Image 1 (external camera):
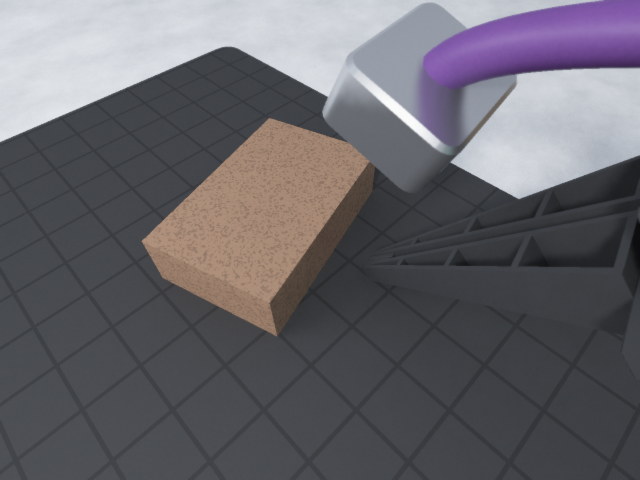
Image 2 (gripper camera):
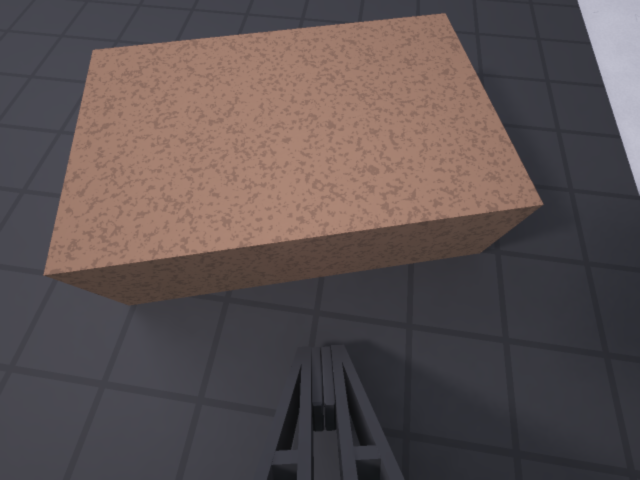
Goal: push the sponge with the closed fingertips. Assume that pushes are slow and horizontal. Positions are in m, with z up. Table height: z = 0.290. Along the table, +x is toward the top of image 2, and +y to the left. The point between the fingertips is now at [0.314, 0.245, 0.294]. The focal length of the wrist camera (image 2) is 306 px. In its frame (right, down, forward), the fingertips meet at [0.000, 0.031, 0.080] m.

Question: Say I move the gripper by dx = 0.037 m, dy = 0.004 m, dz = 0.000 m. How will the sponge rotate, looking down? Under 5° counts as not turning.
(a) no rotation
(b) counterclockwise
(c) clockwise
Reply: a
